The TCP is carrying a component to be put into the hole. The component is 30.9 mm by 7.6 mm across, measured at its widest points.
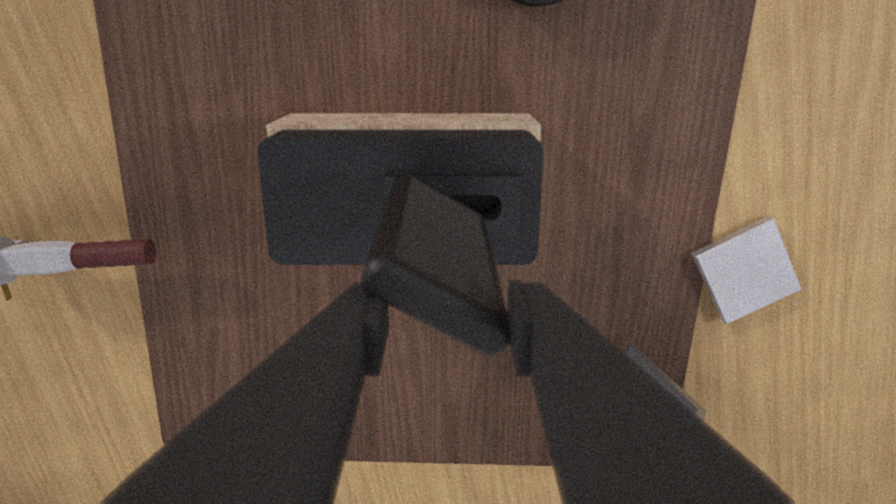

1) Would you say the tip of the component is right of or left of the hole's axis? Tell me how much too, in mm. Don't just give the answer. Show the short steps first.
Leading end at (439, 202), hole at (452, 207)
Gap along the axis ≈ 10.5 mm
Pushed straight in, it lands at (439, 194)
Its miss has a component of 12.9 px left
Scale that way ≈ 3.07 px/mm
Offset = 12.9 / 3.07 = 4.2 mm
Final answer: 4.2 mm left

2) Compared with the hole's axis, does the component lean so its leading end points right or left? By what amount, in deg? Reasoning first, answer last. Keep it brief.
Leading end at (439, 202)
50 mm back along its center line: (438, 259)
If it were straight, that would be at (436, 259)
The difference has a component of 2.2 px right
At about 4.37 px/mm, that's 2.2 / 4.37 = 0.5 mm
Its back end leans asin(0.5 / 50) = 1° that way, so its leading end points left
Final answer: 1 deg left

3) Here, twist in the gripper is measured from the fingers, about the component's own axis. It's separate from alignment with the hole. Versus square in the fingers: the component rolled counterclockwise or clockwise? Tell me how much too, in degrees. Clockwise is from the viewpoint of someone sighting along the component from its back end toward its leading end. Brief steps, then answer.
Across its leading end, its midline runs from (399, 179) to (478, 224)
Square in the fingers, that would run from (393, 202) to (485, 202)
So it's rolled about 31° clockwise
Final answer: 31 deg clockwise

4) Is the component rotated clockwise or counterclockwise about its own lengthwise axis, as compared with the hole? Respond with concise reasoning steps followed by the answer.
Across its leading end, its midline runs from (399, 179) to (478, 224)
Matched to the hole, that would run from (393, 202) to (485, 202)
So it's rolled about 31° clockwise
Final answer: clockwise

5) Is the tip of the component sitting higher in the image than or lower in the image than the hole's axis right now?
higher

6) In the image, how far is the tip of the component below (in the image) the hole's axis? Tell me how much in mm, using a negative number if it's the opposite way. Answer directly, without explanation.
-4.6

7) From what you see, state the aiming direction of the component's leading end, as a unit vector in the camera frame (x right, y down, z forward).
[-0.01, -0.34, 0.94]

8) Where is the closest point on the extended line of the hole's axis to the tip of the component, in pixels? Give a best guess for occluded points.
(452, 216)
